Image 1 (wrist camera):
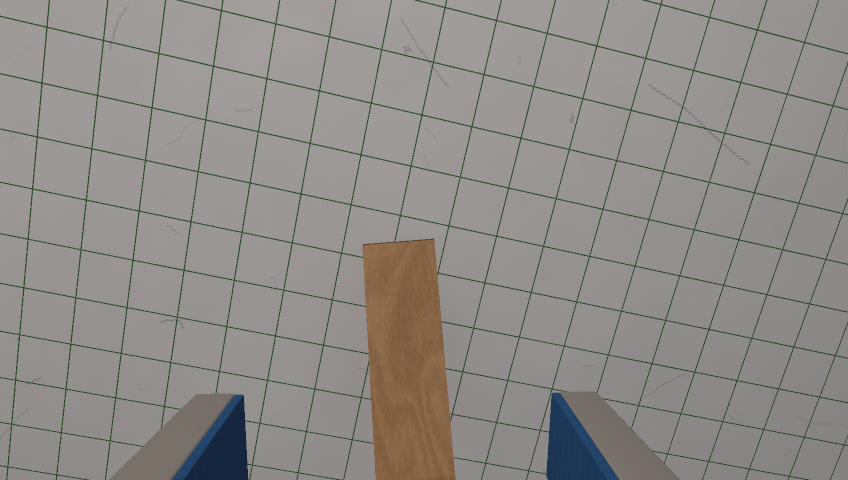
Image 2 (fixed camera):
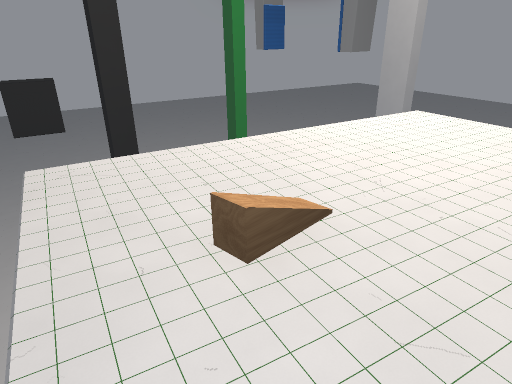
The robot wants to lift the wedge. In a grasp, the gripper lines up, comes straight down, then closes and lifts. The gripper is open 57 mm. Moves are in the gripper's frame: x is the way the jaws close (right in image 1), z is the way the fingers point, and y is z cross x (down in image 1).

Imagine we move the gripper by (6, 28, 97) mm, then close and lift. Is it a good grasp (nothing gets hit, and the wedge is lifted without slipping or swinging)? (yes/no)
yes

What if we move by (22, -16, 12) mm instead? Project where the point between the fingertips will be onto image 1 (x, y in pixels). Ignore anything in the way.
(505, 331)
